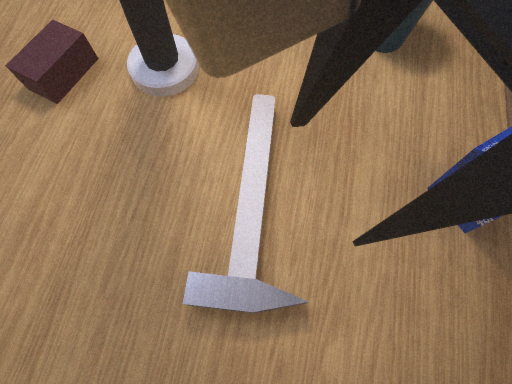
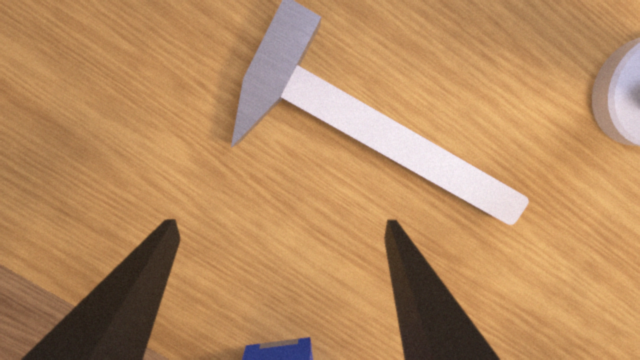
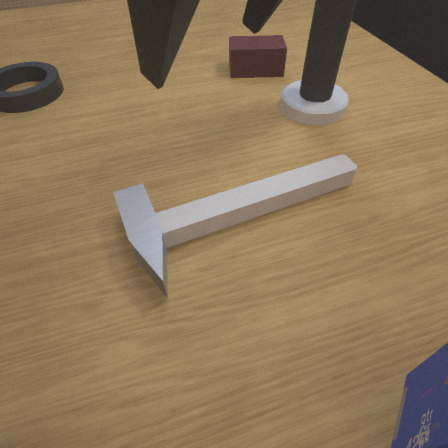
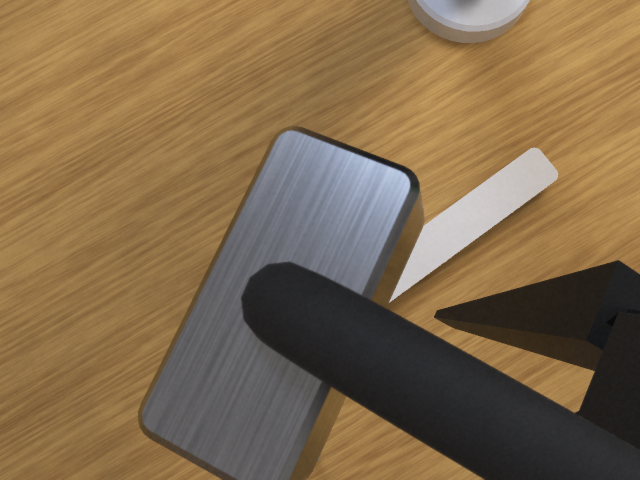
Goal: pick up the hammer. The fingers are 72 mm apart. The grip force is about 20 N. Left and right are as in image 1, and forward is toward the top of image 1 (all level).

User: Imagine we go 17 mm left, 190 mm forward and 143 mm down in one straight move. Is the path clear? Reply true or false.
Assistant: true
